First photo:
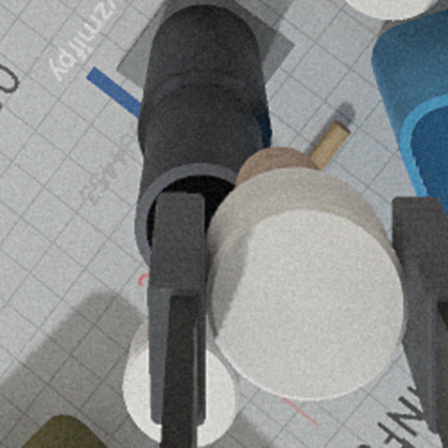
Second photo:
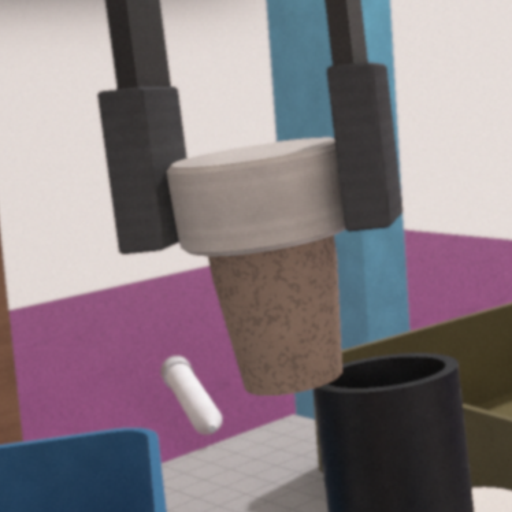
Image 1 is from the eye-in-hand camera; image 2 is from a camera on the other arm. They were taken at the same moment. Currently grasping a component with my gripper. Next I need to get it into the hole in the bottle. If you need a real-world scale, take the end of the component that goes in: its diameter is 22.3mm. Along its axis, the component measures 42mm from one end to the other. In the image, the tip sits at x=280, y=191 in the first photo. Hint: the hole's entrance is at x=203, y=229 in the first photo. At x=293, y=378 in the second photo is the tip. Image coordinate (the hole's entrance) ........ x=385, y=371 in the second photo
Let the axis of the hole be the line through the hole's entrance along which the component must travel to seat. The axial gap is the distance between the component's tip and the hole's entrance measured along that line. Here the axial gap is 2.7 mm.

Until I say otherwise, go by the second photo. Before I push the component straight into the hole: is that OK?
No. Swing the component's rear end 2° to the right and 3° further from the camera, pivoting on its tip. Shift the component 17.0 mm to the right and 6.6 mm further from the camera. Then push it straight in.
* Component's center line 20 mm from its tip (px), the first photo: x=291, y=238
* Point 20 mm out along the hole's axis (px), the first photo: x=202, y=286
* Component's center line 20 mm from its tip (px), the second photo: x=276, y=272
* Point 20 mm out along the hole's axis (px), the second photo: x=373, y=268
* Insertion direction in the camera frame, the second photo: [0.11, 0.99, 0.09]
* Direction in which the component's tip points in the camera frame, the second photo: [0.13, 0.98, 0.15]
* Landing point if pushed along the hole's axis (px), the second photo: x=295, y=392
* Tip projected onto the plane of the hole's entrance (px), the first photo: x=279, y=184
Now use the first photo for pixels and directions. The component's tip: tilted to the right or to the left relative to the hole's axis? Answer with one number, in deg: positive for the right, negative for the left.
-2
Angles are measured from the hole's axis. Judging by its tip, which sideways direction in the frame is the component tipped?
Left
